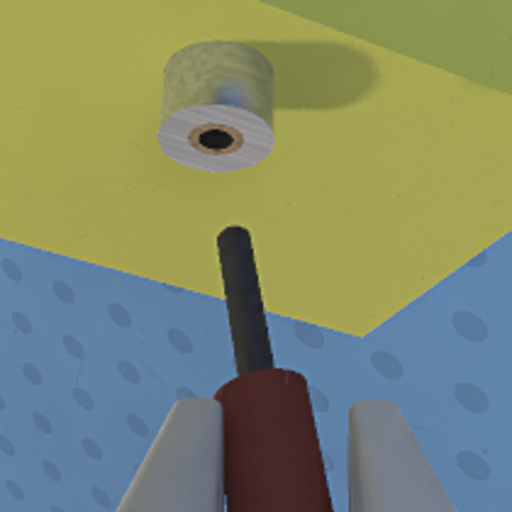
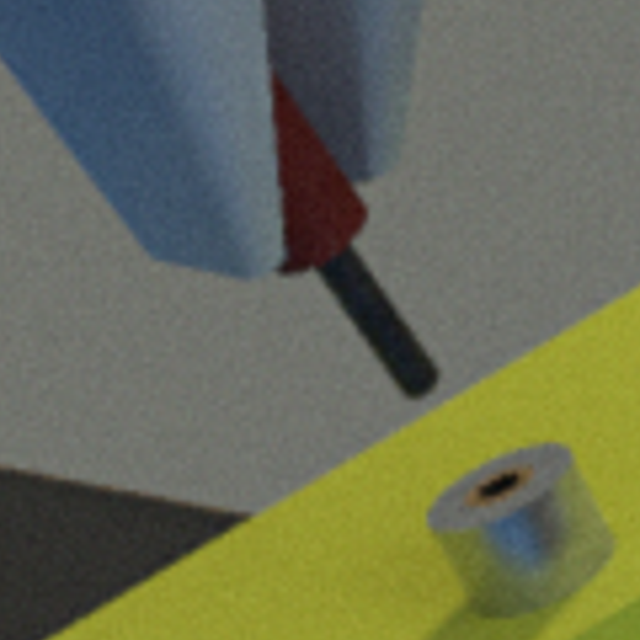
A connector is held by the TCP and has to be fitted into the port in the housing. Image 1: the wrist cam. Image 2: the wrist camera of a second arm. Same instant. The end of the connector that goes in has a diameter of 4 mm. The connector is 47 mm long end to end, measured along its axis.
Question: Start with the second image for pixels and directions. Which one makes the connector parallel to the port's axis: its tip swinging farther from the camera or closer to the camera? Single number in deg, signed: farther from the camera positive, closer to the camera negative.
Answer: -9

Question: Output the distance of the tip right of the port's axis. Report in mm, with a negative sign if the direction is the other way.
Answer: -1.9

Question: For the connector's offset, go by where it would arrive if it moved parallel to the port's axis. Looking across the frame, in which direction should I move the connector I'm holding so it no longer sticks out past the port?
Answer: To the right.

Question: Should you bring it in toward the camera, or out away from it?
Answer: Out away from it
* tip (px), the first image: [232, 232]
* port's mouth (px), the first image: [215, 139]
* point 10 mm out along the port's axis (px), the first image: [211, 213]
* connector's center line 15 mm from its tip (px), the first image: [254, 363]
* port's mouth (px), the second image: [499, 486]
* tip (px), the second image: [425, 388]
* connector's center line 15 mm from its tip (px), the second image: [338, 264]
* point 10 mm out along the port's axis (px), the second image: [452, 394]
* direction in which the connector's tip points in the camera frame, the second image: [0.52, 0.73, 0.45]
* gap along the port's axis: 12.3 mm
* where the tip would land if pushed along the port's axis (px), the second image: [483, 501]
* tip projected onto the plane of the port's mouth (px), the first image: [235, 139]

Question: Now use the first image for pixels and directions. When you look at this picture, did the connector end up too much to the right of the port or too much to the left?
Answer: right

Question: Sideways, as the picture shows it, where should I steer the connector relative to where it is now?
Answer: Further left
